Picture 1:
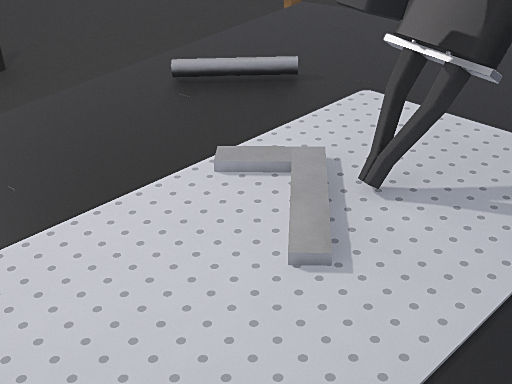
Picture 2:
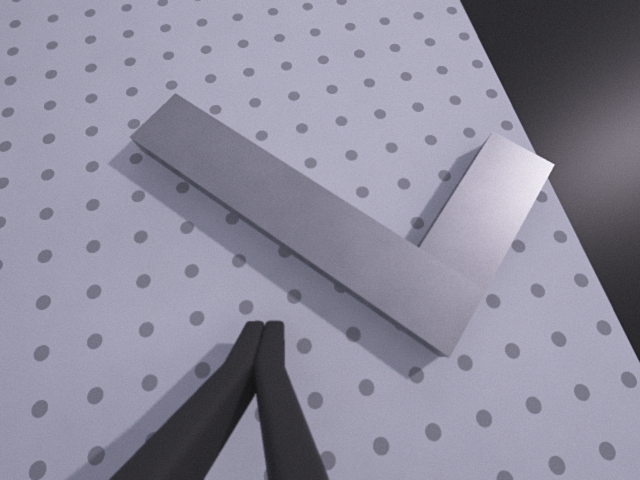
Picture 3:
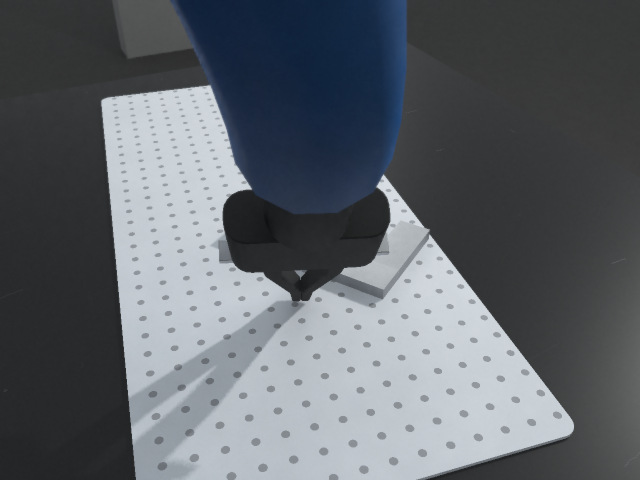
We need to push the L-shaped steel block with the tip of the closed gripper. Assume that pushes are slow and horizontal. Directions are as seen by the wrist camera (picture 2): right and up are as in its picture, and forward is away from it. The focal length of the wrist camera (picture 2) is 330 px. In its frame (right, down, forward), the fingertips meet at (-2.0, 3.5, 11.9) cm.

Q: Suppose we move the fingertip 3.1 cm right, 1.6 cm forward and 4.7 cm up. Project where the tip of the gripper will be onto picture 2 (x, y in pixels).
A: (347, 210)

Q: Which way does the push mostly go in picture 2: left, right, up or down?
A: up

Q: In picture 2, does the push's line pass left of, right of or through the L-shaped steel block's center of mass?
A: Through it

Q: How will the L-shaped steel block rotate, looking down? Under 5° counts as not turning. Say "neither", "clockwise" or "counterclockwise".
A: neither
